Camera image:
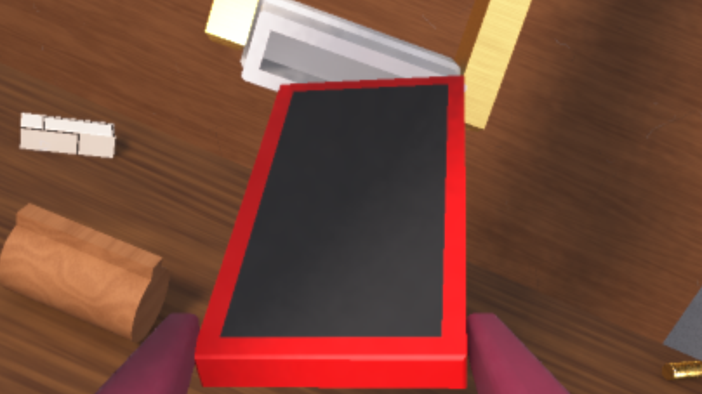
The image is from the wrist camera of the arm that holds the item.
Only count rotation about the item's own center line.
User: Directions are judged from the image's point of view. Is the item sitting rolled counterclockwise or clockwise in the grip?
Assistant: Counterclockwise
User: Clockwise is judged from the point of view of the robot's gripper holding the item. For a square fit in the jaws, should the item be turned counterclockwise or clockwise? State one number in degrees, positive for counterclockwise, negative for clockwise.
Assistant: -6
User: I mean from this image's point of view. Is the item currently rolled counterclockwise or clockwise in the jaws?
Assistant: Counterclockwise
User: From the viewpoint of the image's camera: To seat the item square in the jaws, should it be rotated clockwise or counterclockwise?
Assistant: Clockwise
